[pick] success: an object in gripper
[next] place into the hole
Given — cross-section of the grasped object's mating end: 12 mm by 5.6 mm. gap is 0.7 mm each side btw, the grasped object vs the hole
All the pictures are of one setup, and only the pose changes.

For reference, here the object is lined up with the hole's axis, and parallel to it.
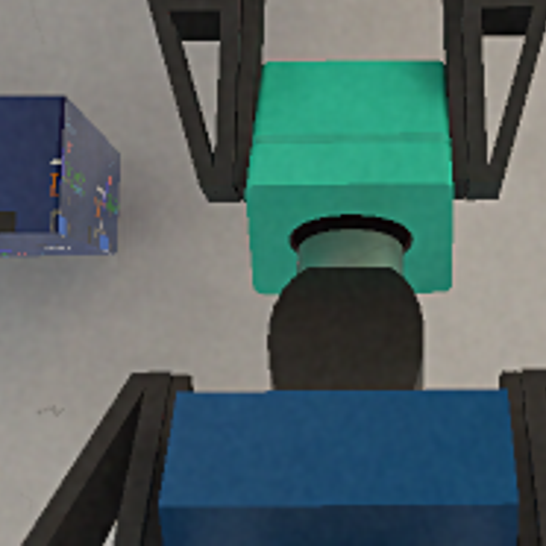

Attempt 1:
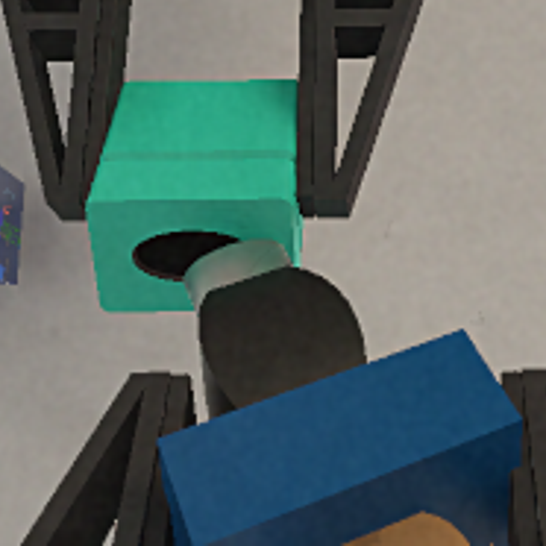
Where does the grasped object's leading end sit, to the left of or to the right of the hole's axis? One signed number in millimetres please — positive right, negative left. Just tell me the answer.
+4.5
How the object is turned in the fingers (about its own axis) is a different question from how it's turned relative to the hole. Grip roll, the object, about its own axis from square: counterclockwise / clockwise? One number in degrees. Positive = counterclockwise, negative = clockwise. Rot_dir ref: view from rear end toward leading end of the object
0
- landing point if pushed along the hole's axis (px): [235, 246]

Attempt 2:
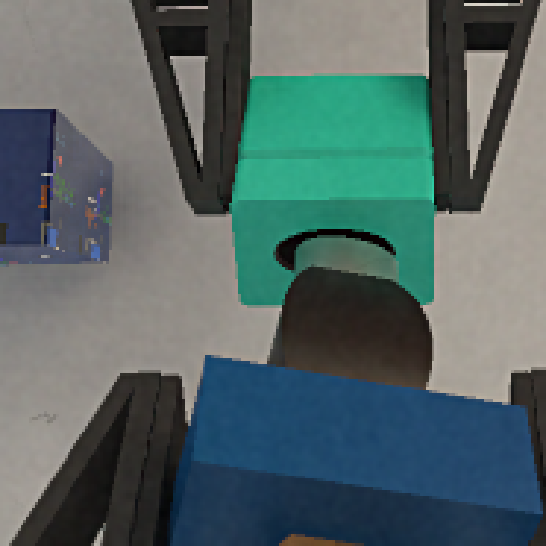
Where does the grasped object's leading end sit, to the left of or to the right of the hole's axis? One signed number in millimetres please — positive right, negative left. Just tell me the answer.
+1.4
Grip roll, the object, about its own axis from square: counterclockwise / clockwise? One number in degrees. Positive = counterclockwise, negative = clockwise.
-14
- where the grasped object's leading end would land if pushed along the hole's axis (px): [347, 243]

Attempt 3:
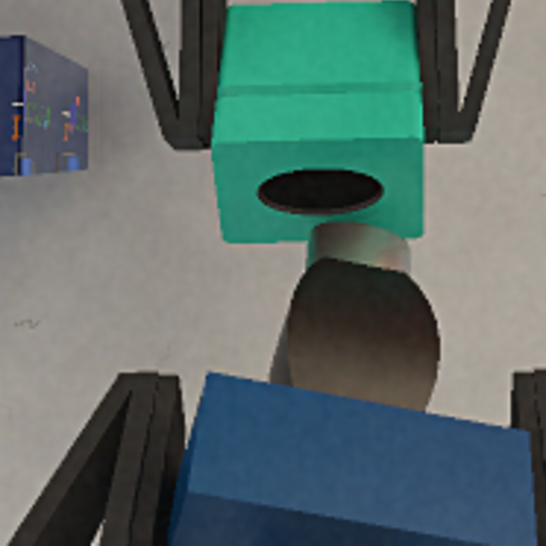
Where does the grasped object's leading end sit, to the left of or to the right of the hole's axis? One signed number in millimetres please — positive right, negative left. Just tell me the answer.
+4.5
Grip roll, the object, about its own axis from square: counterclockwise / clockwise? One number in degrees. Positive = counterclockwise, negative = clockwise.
-15
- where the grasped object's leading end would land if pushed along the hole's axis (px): [360, 226]

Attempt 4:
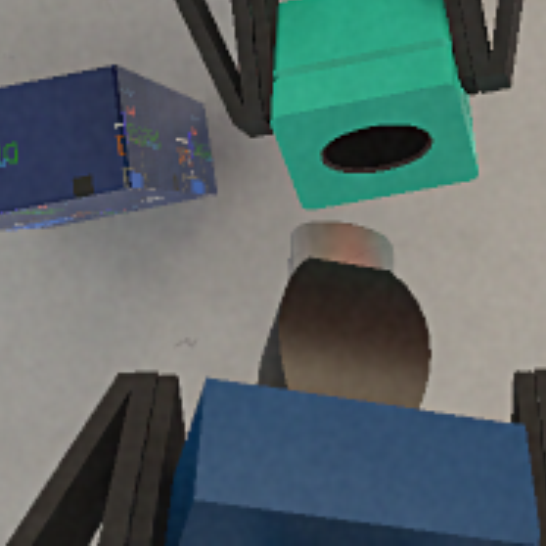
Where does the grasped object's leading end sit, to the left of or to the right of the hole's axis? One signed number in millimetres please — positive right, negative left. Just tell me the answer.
-4.3
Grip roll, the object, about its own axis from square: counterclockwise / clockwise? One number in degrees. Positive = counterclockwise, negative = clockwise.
-16
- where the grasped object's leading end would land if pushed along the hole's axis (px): [341, 136]

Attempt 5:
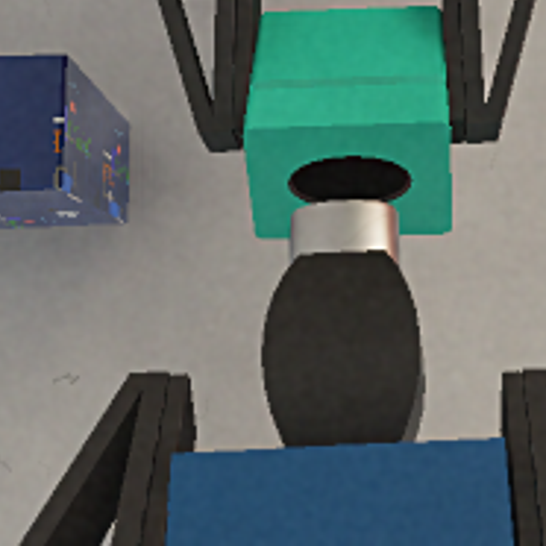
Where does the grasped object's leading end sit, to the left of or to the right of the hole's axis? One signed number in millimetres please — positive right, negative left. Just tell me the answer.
-0.5
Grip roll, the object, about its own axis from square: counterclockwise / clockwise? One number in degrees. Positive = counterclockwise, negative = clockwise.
+3
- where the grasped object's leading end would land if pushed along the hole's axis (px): [345, 172]

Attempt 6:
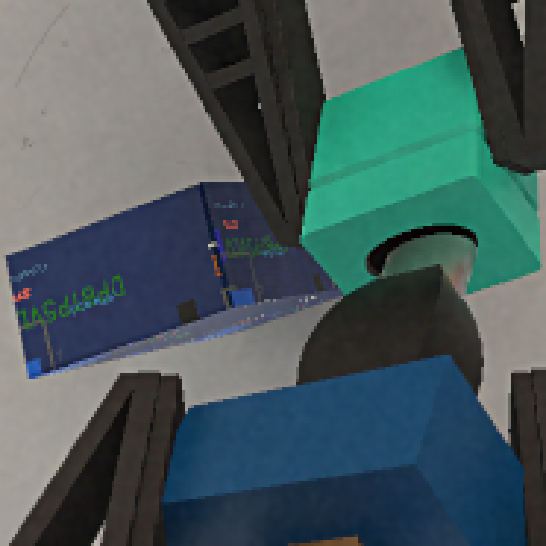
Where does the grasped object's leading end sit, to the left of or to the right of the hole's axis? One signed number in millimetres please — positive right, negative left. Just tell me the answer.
+1.3
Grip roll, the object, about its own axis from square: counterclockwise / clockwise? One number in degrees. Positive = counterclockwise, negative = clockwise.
+30
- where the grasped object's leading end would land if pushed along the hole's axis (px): [432, 245]

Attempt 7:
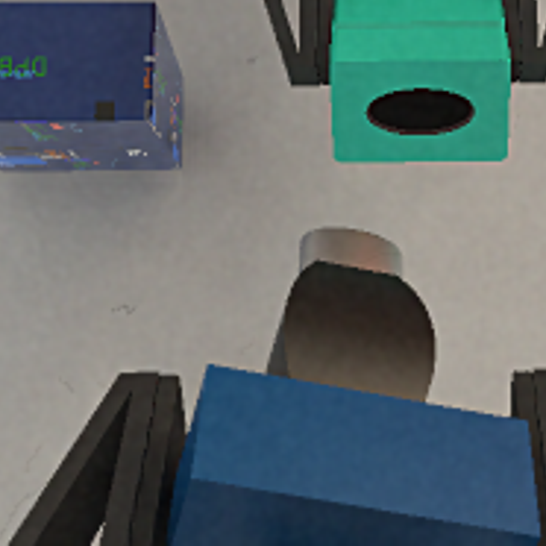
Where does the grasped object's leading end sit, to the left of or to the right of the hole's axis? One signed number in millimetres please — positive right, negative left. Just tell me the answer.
-8.4
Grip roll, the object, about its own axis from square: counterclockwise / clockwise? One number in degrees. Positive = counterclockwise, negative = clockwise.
-15
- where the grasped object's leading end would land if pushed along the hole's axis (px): [356, 106]
